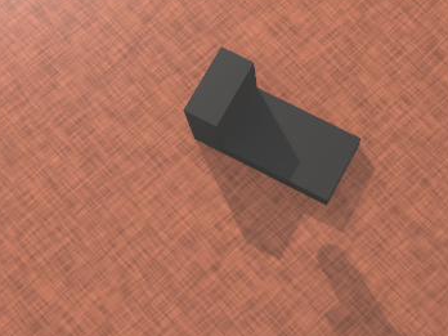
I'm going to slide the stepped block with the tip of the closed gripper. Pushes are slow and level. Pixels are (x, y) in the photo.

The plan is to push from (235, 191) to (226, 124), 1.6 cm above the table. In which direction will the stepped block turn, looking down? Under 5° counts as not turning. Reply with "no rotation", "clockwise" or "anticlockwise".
clockwise
